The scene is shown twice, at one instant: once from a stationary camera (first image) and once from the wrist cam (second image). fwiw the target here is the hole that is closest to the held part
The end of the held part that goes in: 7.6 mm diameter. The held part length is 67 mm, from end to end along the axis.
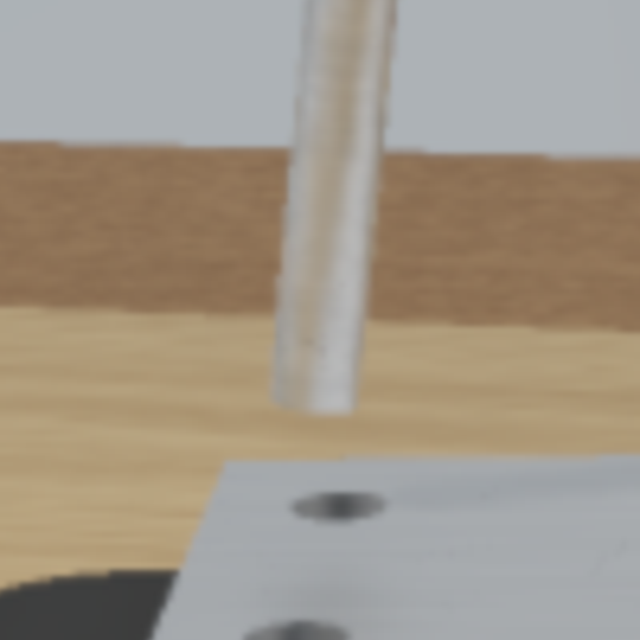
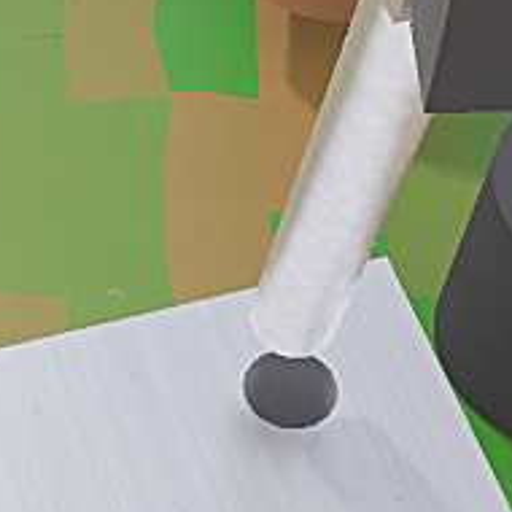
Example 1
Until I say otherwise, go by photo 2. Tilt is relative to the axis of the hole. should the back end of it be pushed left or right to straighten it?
left
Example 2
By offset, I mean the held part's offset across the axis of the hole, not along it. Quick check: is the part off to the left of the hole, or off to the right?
It's off to the left.
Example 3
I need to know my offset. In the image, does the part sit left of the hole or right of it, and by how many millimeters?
Left of it, 0.9 mm
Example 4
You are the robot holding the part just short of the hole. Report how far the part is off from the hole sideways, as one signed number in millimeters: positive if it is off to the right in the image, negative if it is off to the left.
-0.9 mm
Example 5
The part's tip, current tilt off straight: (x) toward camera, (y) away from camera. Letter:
y
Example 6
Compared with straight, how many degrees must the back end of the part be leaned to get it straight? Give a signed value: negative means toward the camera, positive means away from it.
+6°
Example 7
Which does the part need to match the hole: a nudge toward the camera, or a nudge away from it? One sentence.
It needs a nudge toward the camera.
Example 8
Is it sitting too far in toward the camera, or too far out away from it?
Too far out away from it
